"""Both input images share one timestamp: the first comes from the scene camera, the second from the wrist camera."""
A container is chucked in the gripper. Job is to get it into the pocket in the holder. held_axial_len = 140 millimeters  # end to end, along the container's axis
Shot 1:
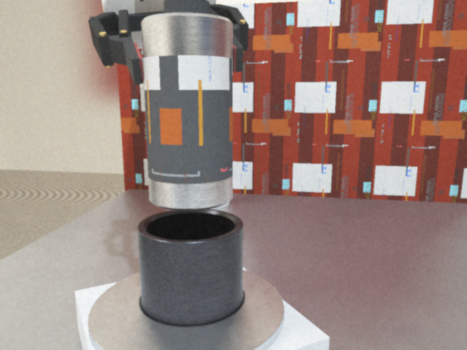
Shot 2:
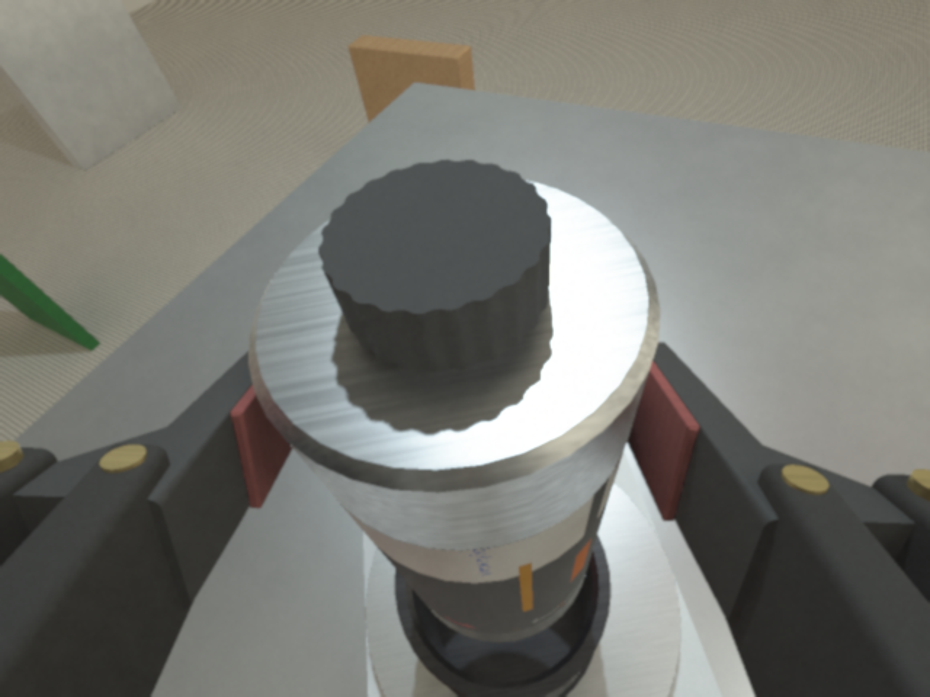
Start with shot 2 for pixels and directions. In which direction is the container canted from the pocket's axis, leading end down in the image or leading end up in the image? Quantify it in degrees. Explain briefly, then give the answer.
Leading end at x=496, y=540
50 mm back along its center line: x=485, y=486
If it were straight, that would be at x=485, y=486
The difference has a component of 0.0 px up in the image
At about 3.48 px/mm, that's 0.0 / 3.48 = 0.0 mm
Its tail end leans asin(0.0 / 50) = 0° that way
Answer: 0°

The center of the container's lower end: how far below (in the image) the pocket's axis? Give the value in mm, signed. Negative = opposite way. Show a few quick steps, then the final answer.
Leading end at x=496, y=540, pocket at x=500, y=572
Gap along the axis ≈ 20.9 mm
Pushed straight in, it lands at x=500, y=556
Its miss has a component of 15.1 px up in the image
Scale that way ≈ 2.75 px/mm
Offset = 15.1 / 2.75 = 5.5 mm
Answer: -5.5
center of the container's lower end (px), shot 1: x=191, y=199
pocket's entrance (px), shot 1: x=191, y=223
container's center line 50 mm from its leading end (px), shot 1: x=190, y=133
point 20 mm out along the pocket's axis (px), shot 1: x=190, y=198
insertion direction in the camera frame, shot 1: [0.00, 0.98, 0.20]
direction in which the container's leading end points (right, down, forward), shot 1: [0.00, 0.98, 0.20]
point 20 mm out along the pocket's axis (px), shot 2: x=496, y=557
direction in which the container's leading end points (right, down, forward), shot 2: [0.11, 0.61, 0.78]
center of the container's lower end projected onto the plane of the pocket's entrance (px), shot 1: x=192, y=225

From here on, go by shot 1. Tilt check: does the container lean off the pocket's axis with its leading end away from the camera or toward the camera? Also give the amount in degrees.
0°

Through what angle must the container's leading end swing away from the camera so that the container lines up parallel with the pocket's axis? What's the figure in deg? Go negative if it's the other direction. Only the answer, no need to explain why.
0

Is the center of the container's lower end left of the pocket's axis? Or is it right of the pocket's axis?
right

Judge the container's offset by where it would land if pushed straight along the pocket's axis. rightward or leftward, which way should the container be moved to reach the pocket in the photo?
leftward
